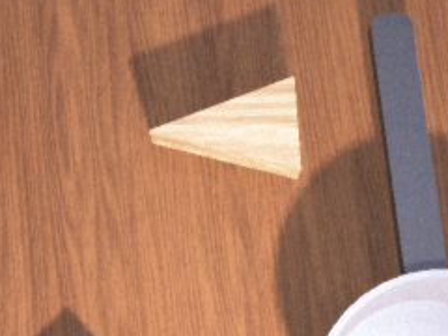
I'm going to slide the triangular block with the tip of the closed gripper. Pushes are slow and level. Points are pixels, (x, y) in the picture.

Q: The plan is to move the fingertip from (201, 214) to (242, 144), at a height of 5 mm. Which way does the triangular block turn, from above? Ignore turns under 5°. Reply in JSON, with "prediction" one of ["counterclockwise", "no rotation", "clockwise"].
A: {"prediction": "no rotation"}
